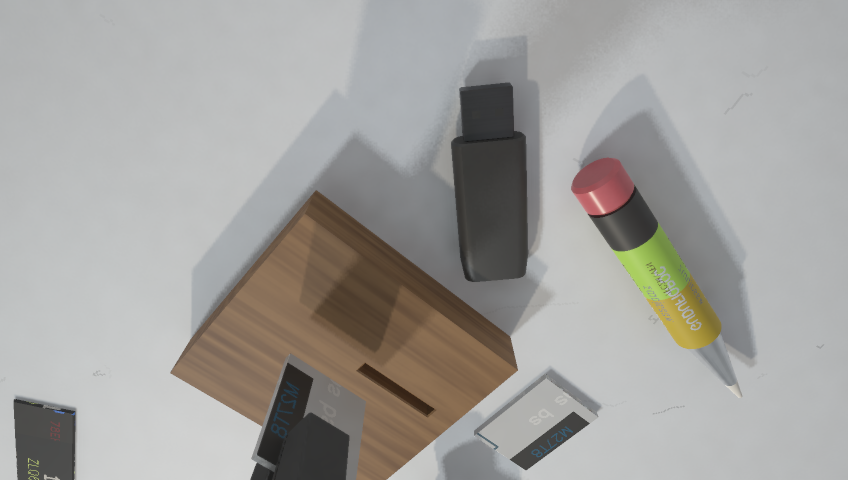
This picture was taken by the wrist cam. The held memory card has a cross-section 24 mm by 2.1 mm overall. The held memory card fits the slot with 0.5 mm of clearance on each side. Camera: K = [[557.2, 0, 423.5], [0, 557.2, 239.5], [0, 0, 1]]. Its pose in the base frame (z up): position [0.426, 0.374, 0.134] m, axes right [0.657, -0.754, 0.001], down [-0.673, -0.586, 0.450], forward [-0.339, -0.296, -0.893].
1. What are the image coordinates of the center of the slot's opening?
(397, 390)
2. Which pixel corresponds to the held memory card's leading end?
(326, 379)
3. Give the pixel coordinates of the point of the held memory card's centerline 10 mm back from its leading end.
(320, 407)
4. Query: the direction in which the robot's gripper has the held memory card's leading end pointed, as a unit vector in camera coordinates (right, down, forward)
[0.00, -0.45, 0.89]
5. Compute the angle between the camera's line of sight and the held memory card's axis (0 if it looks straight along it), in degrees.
42 degrees
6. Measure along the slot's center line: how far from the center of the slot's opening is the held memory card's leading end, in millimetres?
7.2 mm
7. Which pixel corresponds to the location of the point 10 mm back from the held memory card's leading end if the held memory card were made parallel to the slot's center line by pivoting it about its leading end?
(320, 407)
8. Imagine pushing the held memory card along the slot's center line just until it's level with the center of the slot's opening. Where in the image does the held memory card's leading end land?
(331, 361)
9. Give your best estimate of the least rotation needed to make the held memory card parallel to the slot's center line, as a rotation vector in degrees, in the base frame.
[0, 0, 0]
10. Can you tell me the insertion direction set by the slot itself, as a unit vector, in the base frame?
[0.00, 0.00, -1.00]
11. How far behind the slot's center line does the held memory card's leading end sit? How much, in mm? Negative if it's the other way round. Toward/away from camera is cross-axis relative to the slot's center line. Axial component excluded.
-7.3
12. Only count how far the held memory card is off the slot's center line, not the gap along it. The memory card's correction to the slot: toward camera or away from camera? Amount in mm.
Away from camera, 7.3 mm.
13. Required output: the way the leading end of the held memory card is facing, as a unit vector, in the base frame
[0.00, 0.00, -1.00]
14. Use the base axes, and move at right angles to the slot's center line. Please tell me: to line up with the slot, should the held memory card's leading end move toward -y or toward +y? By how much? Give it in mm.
-y, 19.9 mm
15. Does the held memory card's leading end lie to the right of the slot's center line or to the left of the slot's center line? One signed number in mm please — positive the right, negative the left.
-18.9
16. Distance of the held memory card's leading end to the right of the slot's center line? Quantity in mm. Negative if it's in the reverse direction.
-18.9
